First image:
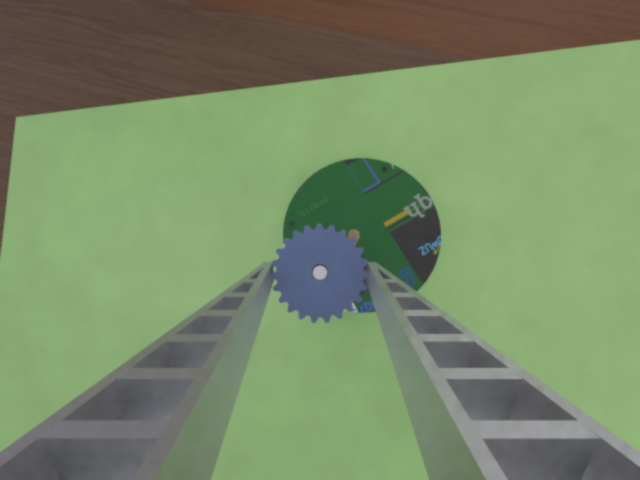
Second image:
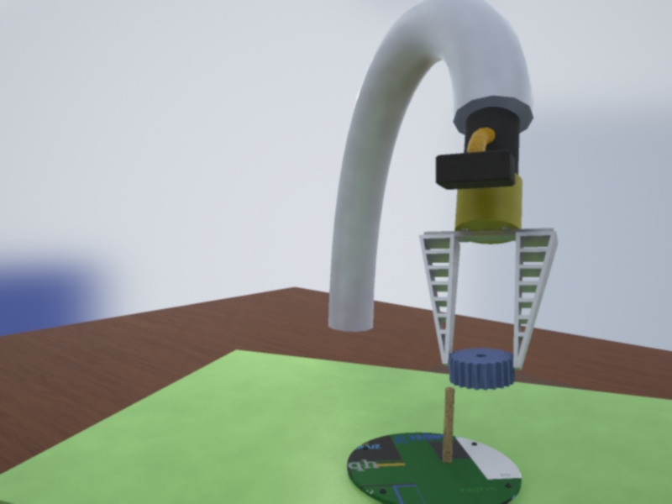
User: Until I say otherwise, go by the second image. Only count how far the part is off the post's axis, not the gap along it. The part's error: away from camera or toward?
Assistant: Away from the camera.
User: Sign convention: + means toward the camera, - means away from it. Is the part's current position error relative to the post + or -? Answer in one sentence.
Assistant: The error is -.
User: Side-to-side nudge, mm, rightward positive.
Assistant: -25 mm
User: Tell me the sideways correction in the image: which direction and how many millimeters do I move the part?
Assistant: Left, 25 mm
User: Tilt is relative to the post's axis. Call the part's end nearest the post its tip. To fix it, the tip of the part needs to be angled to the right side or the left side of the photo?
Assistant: It needs to be angled to the left side.
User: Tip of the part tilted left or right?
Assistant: Right
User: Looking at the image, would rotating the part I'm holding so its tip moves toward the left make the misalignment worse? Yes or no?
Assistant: No
